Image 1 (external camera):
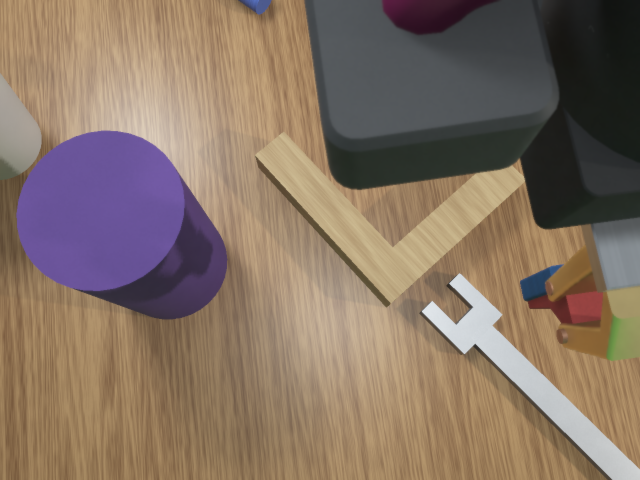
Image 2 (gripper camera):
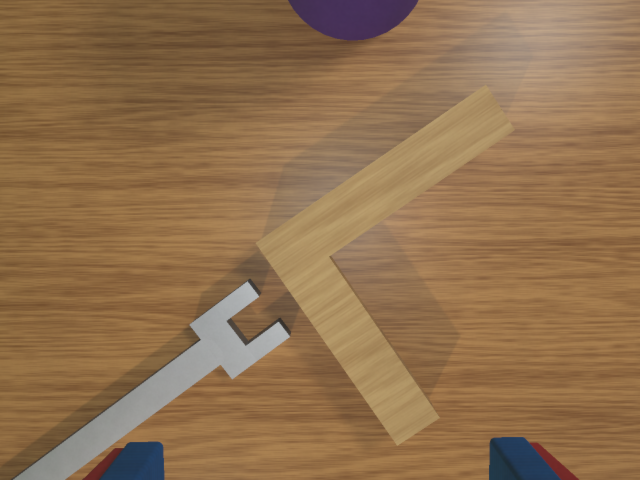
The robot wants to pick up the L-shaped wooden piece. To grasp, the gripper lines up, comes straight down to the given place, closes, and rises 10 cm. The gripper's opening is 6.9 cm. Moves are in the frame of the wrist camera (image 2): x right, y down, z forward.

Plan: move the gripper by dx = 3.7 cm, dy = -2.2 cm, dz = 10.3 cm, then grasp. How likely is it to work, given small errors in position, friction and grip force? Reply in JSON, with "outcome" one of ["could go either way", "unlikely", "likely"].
{"outcome": "unlikely"}

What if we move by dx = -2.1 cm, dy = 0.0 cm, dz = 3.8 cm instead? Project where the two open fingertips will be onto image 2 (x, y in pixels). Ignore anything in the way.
[134, 411] and [371, 408]

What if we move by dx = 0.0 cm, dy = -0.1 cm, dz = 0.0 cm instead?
[165, 466] and [488, 462]

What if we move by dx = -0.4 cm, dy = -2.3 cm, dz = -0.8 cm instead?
[130, 376] and [479, 372]

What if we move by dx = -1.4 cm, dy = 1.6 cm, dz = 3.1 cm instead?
[151, 477] and [399, 474]

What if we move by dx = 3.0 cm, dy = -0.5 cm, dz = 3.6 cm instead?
[307, 396] and [548, 393]

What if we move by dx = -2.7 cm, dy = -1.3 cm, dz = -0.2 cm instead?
[35, 415] and [364, 411]

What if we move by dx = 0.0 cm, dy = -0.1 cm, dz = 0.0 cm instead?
[165, 471] and [488, 466]

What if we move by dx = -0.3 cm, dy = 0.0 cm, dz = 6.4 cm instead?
[216, 384] and [415, 381]
